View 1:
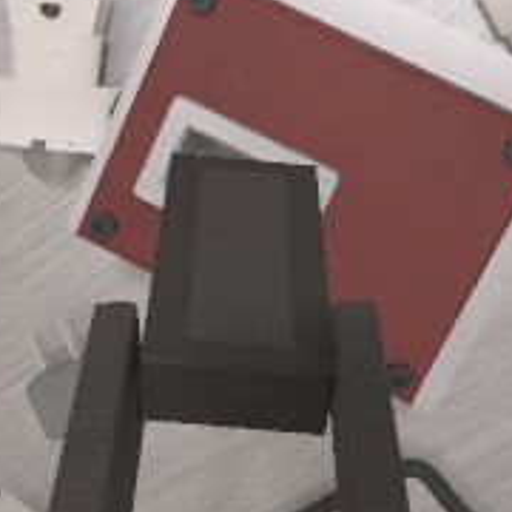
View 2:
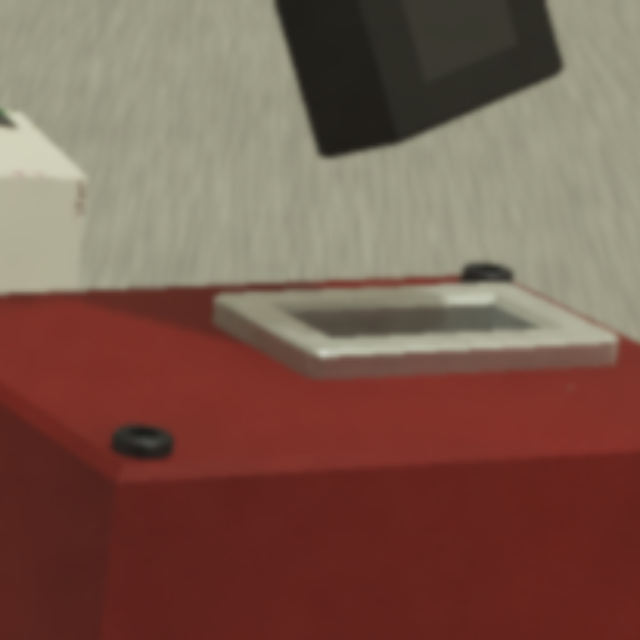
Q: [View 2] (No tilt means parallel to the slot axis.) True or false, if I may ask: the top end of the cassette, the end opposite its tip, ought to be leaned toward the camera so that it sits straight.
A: True
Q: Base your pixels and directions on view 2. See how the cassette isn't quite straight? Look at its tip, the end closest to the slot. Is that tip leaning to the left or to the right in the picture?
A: Right
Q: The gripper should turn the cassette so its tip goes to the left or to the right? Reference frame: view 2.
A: So the tip goes to the left.
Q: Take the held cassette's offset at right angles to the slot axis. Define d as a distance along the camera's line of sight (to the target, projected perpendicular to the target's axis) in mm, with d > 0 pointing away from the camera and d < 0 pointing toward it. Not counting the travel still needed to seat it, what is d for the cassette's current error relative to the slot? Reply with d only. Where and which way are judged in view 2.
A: -6.9
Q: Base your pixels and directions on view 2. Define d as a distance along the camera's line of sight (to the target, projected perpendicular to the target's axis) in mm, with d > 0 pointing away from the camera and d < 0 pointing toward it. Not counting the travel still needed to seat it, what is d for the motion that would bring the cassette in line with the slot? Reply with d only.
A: 6.9
